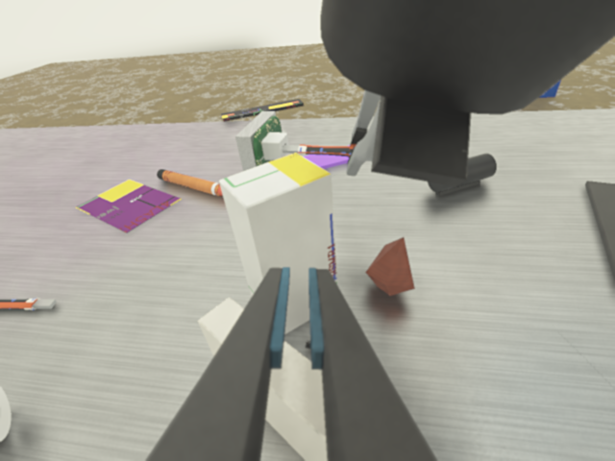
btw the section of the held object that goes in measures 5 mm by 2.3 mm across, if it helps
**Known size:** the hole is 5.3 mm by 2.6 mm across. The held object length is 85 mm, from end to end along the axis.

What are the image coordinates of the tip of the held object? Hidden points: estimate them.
[283, 149]
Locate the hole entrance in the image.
[284, 146]
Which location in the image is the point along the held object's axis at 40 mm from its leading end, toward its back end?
[345, 151]
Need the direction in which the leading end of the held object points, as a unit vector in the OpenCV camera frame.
[-0.96, -0.10, 0.27]
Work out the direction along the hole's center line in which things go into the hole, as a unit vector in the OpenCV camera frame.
[-0.96, -0.10, 0.27]
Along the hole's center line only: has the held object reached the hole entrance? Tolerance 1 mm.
Yes
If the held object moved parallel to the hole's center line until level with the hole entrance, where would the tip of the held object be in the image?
[283, 149]
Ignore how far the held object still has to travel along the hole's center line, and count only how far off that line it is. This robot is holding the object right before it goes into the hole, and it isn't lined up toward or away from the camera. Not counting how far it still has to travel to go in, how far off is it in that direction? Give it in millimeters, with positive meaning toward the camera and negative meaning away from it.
+2.9 mm
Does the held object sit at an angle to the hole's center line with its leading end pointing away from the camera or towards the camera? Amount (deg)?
0 deg
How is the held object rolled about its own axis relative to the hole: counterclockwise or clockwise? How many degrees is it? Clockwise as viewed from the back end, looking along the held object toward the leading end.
Hard to tell from this view: probably between 33 deg clockwise and 24 deg counterclockwise. I'd look again from closer, or from another side.
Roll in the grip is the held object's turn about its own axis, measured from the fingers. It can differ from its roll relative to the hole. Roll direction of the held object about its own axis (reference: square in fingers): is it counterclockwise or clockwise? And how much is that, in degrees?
Can't tell exactly from this view: probably between 72 deg clockwise and 14 deg clockwise. I'd look again from closer, or from another side.
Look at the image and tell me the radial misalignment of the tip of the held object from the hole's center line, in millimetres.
3.3 mm
